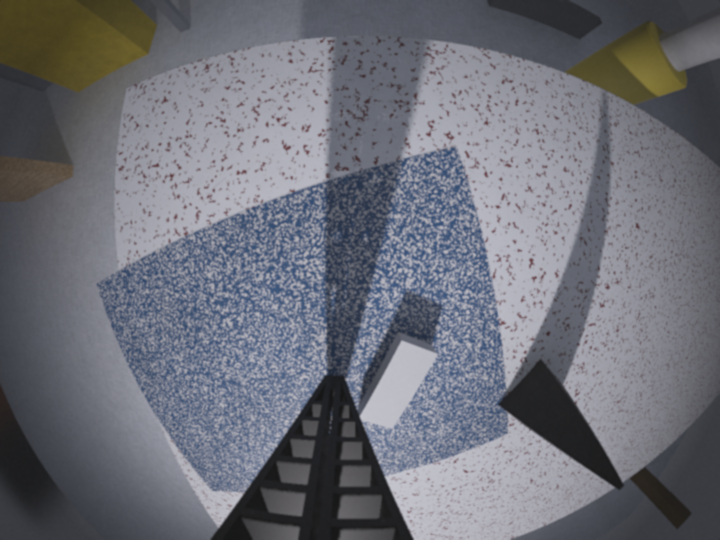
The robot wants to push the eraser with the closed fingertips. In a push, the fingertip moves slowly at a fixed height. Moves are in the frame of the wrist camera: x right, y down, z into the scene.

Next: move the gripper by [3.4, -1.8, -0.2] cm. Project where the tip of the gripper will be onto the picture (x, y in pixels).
[394, 358]

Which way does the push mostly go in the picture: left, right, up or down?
right

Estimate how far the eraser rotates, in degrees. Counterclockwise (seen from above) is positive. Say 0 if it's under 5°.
-16

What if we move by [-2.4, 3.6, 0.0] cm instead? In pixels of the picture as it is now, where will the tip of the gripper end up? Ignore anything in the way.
[298, 434]

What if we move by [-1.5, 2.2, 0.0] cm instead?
[311, 417]

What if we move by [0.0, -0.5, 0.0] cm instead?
[334, 378]
